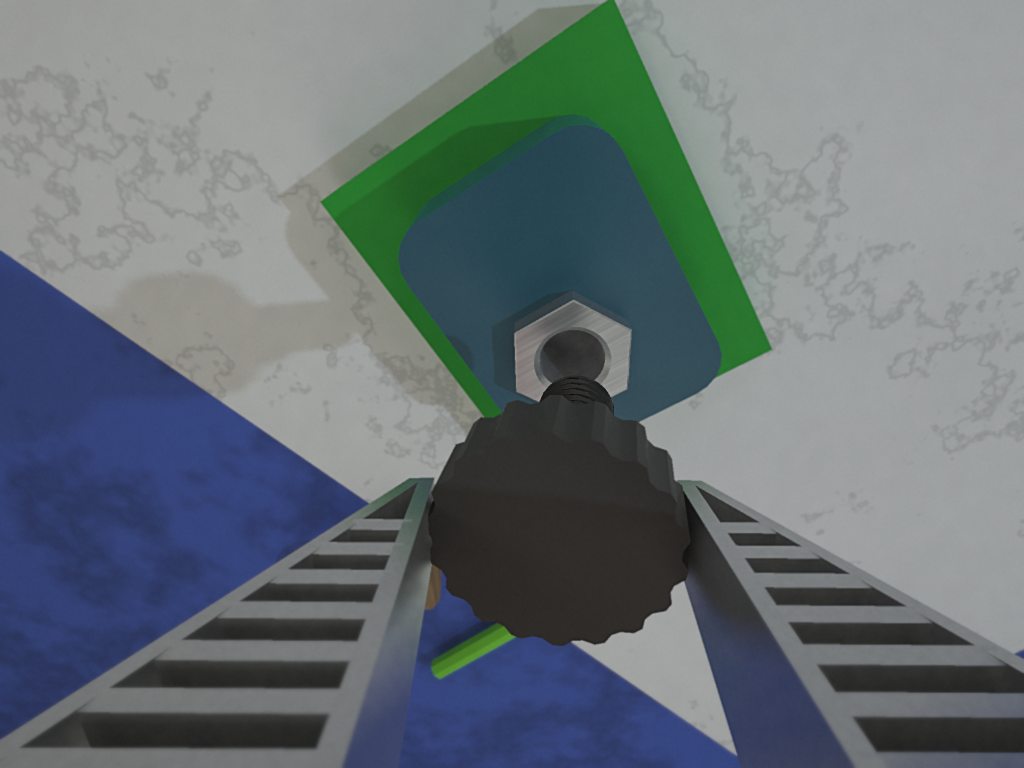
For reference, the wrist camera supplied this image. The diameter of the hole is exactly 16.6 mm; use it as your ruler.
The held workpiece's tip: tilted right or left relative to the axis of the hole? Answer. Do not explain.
Right

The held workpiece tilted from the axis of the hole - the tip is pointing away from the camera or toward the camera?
Away

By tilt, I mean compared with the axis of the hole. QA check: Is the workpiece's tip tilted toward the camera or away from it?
The tip is tilted 6° away from the camera.

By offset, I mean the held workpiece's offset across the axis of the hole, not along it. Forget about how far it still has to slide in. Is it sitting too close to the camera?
Yes

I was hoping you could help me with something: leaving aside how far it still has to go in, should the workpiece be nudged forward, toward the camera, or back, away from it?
back
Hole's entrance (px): [572, 362]
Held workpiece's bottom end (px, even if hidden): [576, 407]
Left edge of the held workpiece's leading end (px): [543, 411]
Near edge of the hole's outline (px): [567, 332]
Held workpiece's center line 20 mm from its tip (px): [567, 458]
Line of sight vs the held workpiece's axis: 28°
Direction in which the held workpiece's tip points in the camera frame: [0.16, -0.42, 0.89]
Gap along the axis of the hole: 25 mm
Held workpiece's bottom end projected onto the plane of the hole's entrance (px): [567, 354]
